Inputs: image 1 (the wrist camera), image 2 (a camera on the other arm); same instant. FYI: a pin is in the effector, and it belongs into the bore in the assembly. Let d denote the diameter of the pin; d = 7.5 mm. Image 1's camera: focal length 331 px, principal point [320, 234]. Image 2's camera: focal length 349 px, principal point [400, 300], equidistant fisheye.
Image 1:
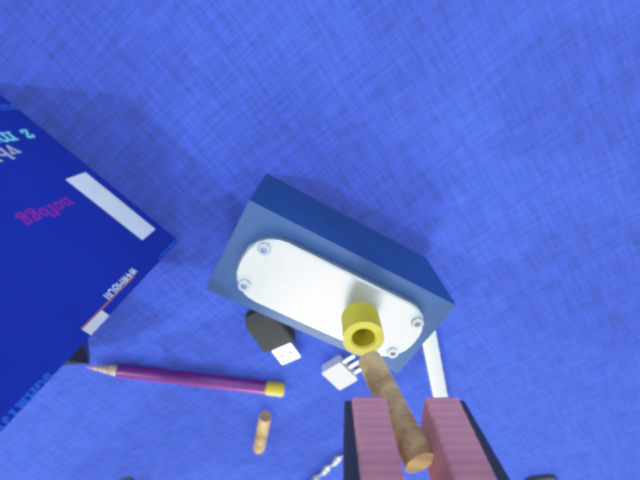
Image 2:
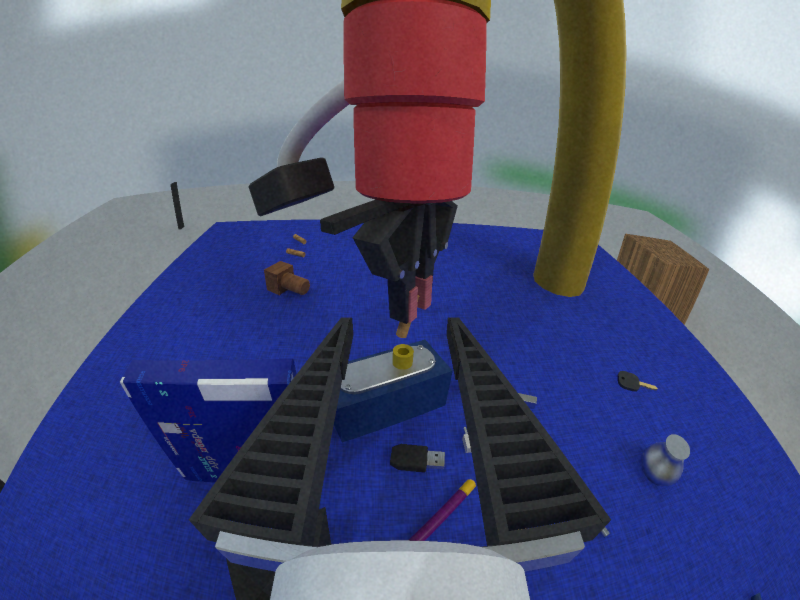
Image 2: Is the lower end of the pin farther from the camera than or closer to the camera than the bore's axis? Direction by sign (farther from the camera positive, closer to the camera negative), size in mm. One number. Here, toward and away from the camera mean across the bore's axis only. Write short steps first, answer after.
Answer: Image 2: tip at [401, 335], bore at [403, 350]
Image 1: tip at [369, 359], bore at [363, 338]
Let g be the gap along the axis, d the offset away from image 2's camera, and s the offset to the right in image 2
s ≈ -2.2 mm
In image 2 it looks 10.3 mm out along the axis: 0.76 g + 0.65 d = 10.3
In image 1 it looks 0.7 mm across the axis (right is positive): 0.94 d + 0.35 s = 0.7
Solving: g = 12.2 mm, d = 1.6 mm
Answer: 1.6
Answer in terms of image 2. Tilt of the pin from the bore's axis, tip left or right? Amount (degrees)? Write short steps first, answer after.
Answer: Tip at [401, 335]
10 mm back along its center line: [405, 322]
If it were straight, that would be at [402, 323]
The difference has a component of 3.1 px right
At about 1.52 px/mm, that's 3.1 / 1.52 = 2.0 mm
Its back end leans asin(2.0 / 10) = 12° that way, so its tip points left
Answer: left, 12°
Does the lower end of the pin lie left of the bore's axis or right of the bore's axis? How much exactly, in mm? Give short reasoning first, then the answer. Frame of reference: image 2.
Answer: Tip at [401, 335], bore at [403, 350]
Gap along the axis ≈ 12.2 mm
Pushed straight in, it lands at [400, 349]
Its miss has a component of 3.2 px left
Scale that way ≈ 1.45 px/mm
Offset = 3.2 / 1.45 = 2.2 mm
Answer: left, 2.2 mm
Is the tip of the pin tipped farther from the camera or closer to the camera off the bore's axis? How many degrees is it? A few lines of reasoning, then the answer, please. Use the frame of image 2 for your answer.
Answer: Tip at [401, 335]
10 mm back along its center line: [405, 322]
If it were straight, that would be at [402, 323]
The difference has a component of 1.6 px farther from the camera
At about 0.89 px/mm, that's 1.6 / 0.89 = 1.8 mm
Its back end leans asin(1.8 / 10) = 10° that way, so its tip points closer to the camera
Answer: closer, 10°
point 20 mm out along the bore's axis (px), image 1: [372, 387]
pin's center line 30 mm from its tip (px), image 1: [420, 462]
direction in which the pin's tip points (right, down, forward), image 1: [-0.26, -0.46, 0.85]
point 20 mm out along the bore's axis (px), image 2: [405, 327]
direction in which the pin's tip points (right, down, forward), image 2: [-0.26, 0.89, 0.37]
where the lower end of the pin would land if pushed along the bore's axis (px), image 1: [364, 332]
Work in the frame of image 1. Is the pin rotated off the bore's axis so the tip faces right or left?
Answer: left
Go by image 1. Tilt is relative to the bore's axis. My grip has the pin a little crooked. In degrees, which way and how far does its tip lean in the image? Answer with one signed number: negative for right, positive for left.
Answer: 14°
